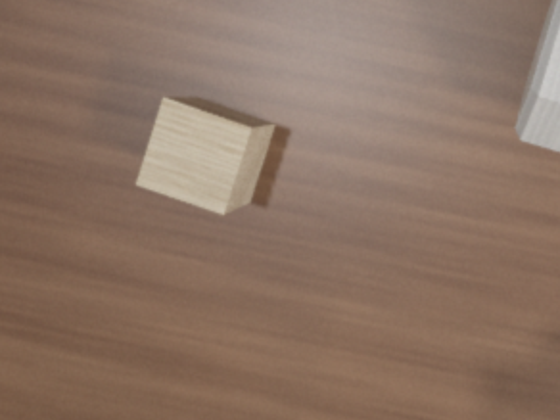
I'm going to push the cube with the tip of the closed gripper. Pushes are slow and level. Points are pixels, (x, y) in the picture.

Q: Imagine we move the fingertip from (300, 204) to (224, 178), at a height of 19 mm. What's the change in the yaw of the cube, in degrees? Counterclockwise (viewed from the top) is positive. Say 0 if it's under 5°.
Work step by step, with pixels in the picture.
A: In the picture, it goes mostly left.
The center of mass is at (209, 152).
The push's line passes below the center of mass.
Pushing left, below the center of mass, turns it clockwise.
Answer: -20
